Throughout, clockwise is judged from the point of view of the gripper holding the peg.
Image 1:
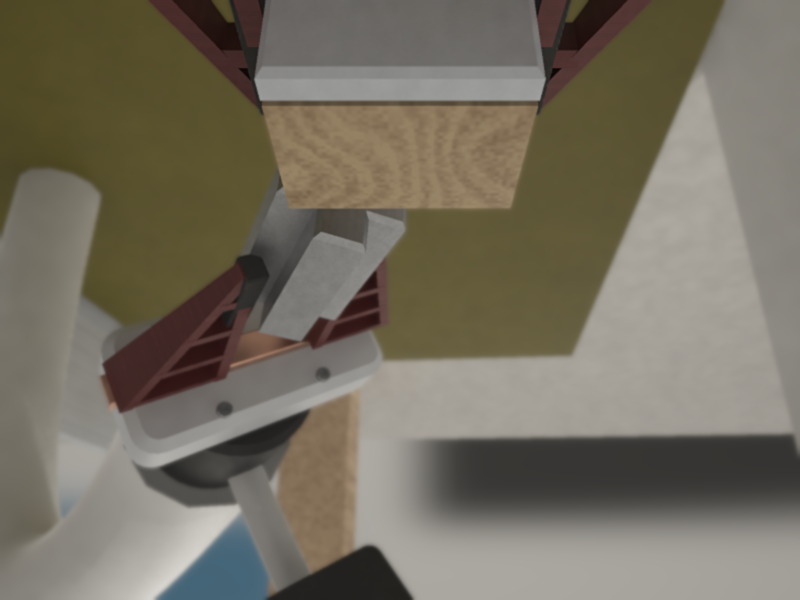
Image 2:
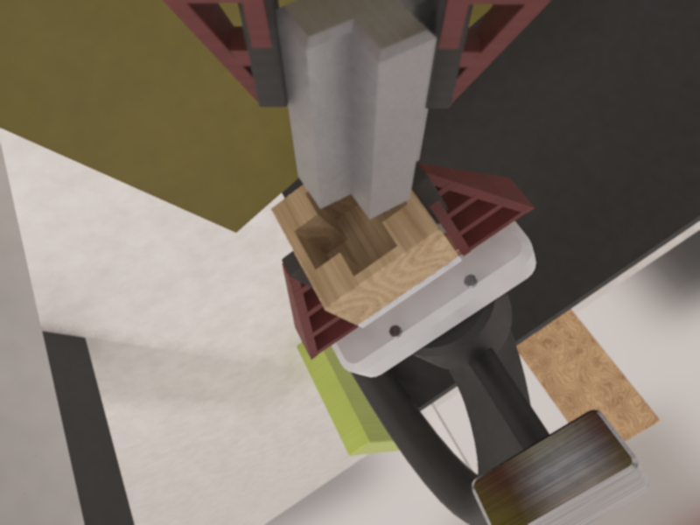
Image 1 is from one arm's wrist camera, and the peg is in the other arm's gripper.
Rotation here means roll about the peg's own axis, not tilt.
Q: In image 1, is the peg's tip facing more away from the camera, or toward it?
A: toward
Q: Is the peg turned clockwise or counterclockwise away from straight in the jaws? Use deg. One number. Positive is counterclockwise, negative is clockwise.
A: 31
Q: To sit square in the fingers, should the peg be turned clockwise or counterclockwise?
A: clockwise
